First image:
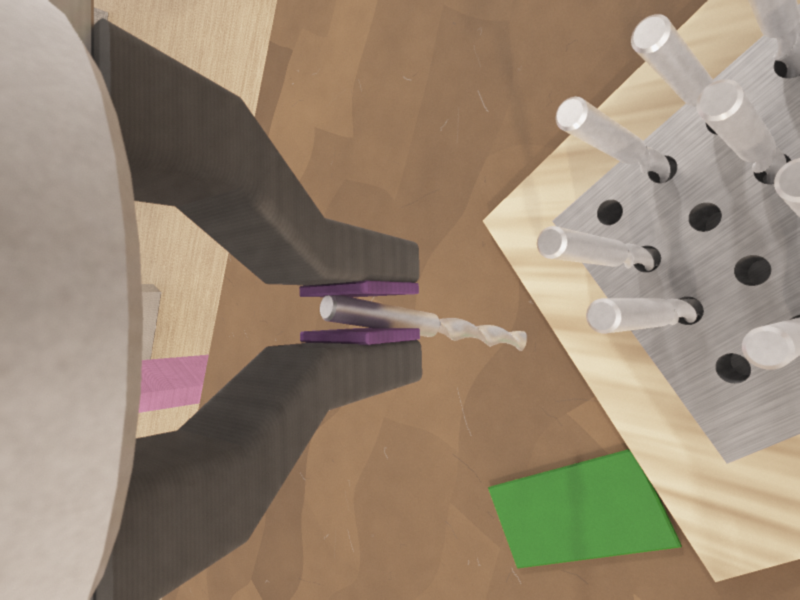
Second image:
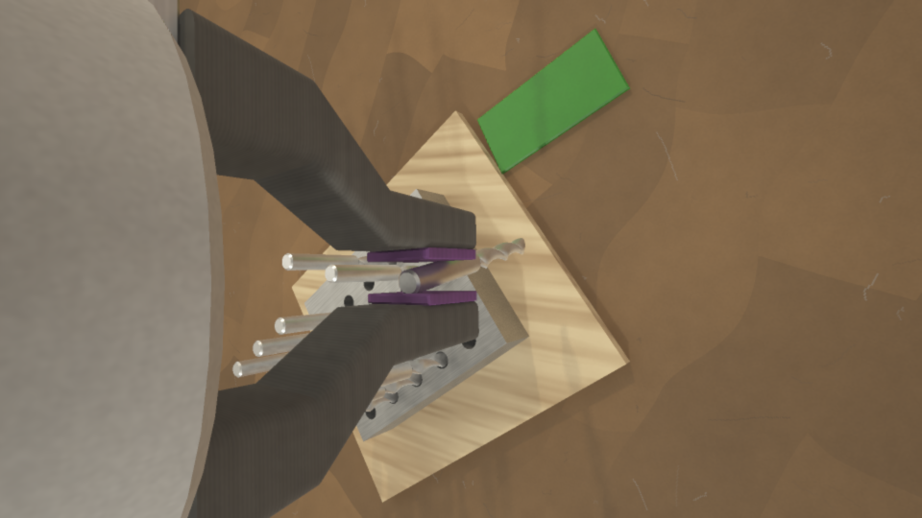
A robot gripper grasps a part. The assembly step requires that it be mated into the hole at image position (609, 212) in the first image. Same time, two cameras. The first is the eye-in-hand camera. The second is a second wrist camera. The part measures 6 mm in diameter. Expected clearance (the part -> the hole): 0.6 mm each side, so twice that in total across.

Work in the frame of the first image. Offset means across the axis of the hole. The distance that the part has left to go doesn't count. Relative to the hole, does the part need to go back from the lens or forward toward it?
Forward toward the lens, 22 mm.
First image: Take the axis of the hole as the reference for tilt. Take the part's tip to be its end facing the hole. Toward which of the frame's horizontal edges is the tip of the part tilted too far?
Toward the bottom edge
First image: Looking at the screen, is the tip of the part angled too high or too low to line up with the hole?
Too low
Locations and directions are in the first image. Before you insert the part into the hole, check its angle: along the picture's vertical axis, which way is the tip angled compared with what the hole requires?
Down
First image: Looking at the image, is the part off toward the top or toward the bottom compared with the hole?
It's off toward the bottom of the image.
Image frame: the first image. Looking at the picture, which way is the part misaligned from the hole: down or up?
Down
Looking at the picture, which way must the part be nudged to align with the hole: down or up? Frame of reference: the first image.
Up
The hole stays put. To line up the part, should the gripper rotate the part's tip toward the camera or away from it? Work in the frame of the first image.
Rotate the tip 6° away from the camera.
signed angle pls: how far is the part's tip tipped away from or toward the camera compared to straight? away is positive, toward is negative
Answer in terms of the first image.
-6°
